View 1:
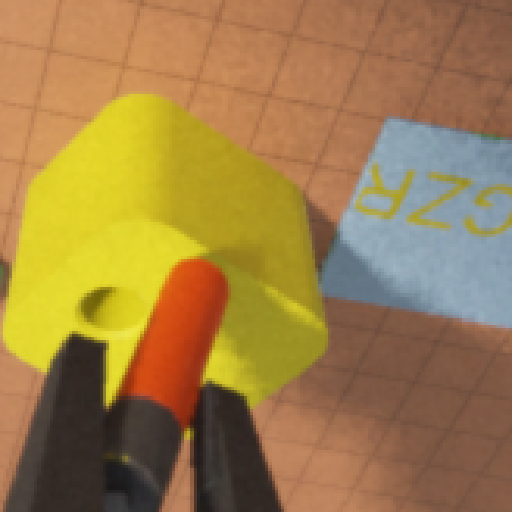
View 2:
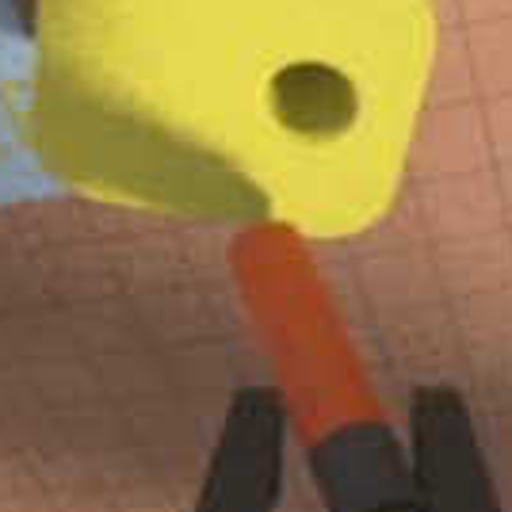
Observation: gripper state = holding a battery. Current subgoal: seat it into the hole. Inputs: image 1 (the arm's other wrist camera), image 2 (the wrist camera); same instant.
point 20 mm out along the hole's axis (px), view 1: (106, 420)
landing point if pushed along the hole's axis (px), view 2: (266, 215)
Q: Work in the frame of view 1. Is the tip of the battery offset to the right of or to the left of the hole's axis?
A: right
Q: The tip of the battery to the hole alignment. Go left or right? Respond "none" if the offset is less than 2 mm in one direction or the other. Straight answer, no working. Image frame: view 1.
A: left
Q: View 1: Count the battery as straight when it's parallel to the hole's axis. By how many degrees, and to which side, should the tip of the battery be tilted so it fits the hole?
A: 14° to the left
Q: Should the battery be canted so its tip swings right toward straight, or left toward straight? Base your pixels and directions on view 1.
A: Left
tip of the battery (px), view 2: (263, 245)
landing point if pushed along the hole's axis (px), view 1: (197, 256)
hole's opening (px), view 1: (113, 313)
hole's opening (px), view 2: (308, 102)
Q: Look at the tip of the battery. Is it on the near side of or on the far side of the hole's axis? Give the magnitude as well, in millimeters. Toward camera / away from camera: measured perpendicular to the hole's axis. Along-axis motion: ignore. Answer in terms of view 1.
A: 14 mm to the near side
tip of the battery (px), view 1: (198, 286)
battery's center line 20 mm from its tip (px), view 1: (168, 365)
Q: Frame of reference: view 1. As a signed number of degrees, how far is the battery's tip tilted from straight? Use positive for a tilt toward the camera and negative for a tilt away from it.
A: -16°
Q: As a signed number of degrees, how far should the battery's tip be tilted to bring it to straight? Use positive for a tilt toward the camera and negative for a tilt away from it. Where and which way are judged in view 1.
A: +16°
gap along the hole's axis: 6 mm
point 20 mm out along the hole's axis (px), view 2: (303, 202)
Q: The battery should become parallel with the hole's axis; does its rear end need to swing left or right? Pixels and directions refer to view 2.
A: left
